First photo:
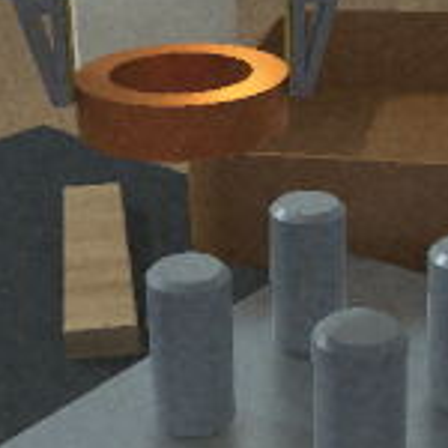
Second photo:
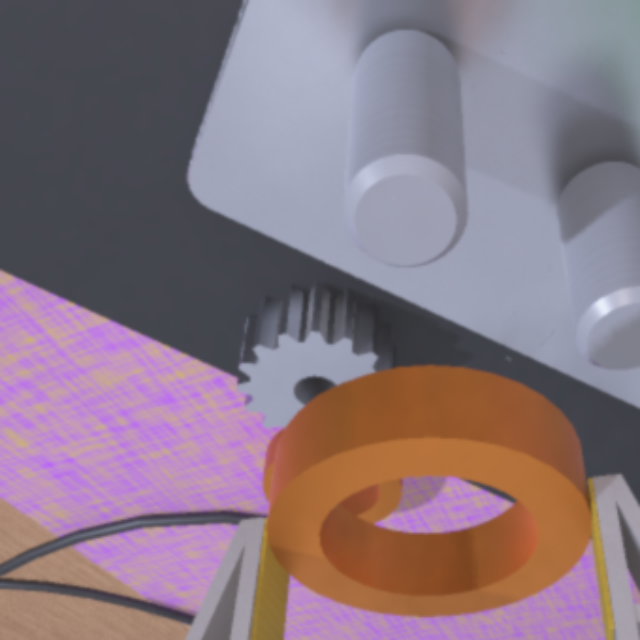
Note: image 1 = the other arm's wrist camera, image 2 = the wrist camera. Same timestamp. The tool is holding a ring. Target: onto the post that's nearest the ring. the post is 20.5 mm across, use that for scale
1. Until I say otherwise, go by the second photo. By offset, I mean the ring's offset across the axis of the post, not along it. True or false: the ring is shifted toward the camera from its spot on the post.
False
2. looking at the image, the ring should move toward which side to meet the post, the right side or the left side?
the left side
